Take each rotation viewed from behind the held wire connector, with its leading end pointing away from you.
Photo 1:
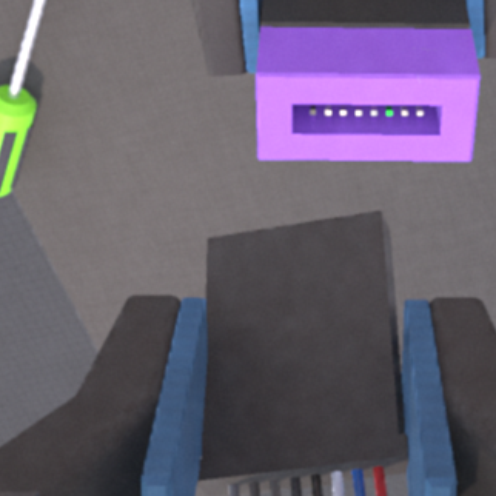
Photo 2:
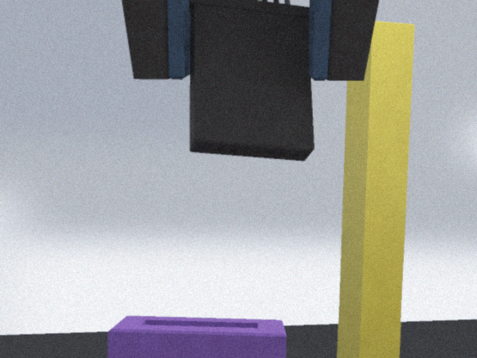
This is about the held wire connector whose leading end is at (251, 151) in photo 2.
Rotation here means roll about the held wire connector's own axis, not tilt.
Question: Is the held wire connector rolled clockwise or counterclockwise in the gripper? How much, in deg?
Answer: counterclockwise, 15°

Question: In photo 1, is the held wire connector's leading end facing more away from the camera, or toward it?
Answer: away
